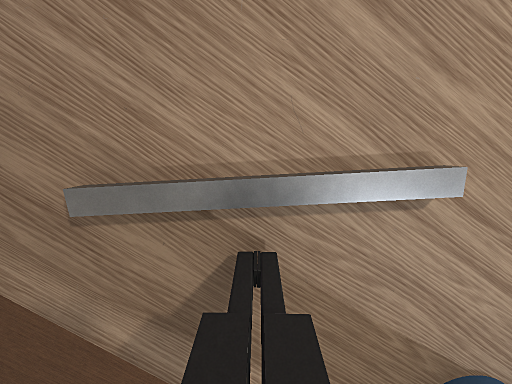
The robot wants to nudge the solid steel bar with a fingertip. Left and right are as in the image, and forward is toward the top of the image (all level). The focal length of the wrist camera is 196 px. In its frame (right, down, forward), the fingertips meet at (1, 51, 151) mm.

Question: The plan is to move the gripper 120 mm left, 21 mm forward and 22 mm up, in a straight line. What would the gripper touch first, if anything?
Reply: Nothing

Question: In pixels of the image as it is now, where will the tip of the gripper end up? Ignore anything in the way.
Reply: (71, 246)

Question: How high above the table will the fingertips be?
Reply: 29 mm

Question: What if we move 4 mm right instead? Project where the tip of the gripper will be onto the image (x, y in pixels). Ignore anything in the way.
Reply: (262, 258)
